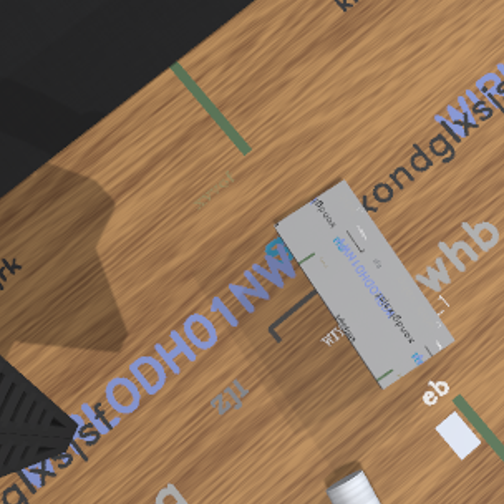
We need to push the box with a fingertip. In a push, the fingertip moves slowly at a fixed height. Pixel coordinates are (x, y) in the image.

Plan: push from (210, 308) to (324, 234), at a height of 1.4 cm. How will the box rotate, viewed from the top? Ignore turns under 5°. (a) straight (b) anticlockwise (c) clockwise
c

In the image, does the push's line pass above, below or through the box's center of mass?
Above it

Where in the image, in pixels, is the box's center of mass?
(362, 285)

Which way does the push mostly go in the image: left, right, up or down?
right
